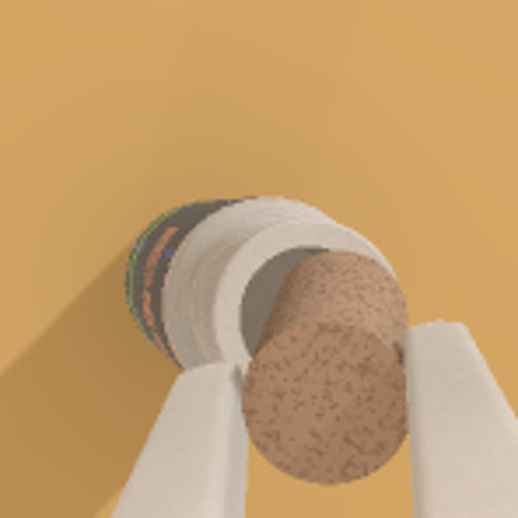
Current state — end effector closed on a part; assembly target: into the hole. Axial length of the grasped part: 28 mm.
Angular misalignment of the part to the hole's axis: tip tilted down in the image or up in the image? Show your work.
Tip at (340, 314)
20 mm back along its center line: (331, 374)
If it were straight, that would be at (373, 324)
The difference has a component of 51.0 px down in the image
At about 9.58 px/mm, that's 51.0 / 9.58 = 5.3 mm
Its back end leans asin(5.3 / 20) = 15° that way, so its tip points up in the image
=> Up

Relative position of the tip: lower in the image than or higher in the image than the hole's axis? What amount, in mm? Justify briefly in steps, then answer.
Tip at (340, 314), hole at (308, 316)
Gap along the axis ≈ 14.0 mm
Pushed straight in, it lands at (320, 308)
Its miss has a component of 8.4 px up in the image
Scale that way ≈ 8.2 px/mm
Offset = 8.4 / 8.2 = 1.0 mm
=> 1.0 mm higher

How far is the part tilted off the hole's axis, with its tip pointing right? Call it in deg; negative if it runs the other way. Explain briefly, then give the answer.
Tip at (340, 314)
20 mm back along its center line: (331, 374)
If it were straight, that would be at (373, 324)
The difference has a component of 40.5 px left
At about 9.35 px/mm, that's 40.5 / 9.35 = 4.3 mm
Its back end leans asin(4.3 / 20) = 12° that way, so its tip points right
=> +12

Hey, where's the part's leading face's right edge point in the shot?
(406, 318)

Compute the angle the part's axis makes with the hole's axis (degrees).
20
